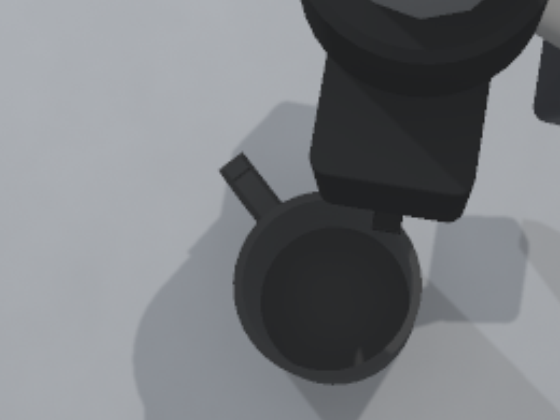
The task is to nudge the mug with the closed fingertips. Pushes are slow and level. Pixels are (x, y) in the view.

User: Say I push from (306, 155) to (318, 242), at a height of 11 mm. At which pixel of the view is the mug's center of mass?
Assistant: (322, 282)

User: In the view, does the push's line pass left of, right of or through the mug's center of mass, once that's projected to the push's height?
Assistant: Through it

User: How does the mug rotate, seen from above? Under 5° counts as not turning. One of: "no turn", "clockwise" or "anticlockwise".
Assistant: no turn
